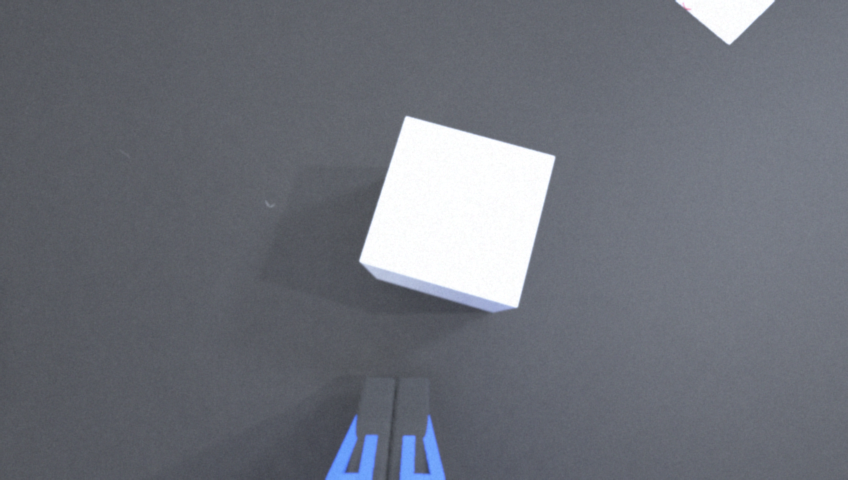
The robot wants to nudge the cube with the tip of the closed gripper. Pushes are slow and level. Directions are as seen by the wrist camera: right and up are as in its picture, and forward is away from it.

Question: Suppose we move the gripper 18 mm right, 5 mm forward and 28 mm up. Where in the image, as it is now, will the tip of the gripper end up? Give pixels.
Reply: (467, 278)

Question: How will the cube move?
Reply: It slides, and turns counterclockwise by about 20° (seen from above).

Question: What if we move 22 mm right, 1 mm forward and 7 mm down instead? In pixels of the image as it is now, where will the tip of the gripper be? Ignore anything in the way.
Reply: (487, 421)

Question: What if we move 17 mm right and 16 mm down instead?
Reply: (468, 462)

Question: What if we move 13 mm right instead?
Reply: (452, 395)
